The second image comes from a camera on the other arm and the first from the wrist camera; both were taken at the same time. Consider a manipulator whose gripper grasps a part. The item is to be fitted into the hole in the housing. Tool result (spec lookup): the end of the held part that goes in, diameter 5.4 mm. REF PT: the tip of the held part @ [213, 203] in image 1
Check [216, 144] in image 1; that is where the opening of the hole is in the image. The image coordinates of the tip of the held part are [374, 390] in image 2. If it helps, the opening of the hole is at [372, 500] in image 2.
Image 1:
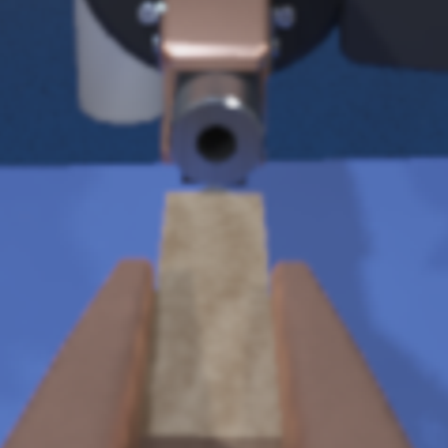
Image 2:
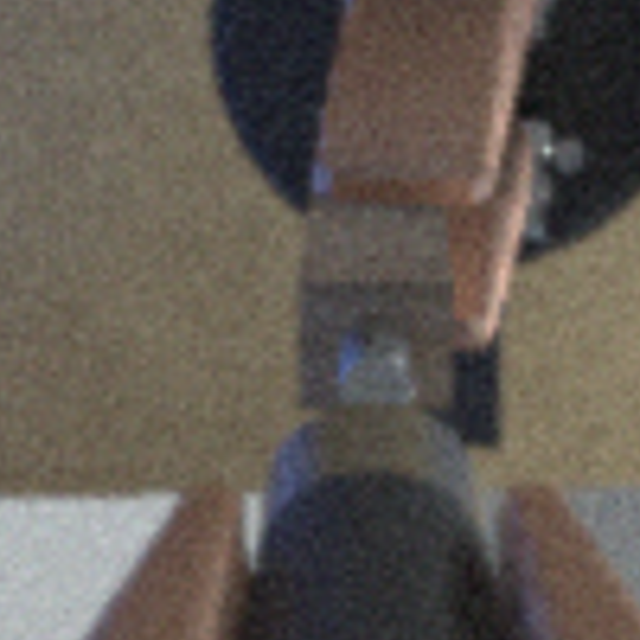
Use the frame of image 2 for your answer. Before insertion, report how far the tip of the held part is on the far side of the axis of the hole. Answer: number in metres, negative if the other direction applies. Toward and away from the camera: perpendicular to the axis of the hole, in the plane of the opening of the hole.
0.0002
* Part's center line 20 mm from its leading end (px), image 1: [212, 308]
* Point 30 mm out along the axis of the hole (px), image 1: [213, 274]
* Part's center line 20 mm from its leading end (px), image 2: [375, 287]
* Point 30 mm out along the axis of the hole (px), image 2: [372, 313]
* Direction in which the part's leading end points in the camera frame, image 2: [-0.01, 0.20, -0.98]
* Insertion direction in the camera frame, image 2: [0.00, 0.20, -0.98]
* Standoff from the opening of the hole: 0.0160 m
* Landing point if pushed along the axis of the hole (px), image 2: [375, 503]
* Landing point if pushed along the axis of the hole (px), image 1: [215, 142]
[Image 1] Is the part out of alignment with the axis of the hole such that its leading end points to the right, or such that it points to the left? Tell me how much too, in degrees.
0°
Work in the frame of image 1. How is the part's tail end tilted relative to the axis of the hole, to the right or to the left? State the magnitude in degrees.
0°
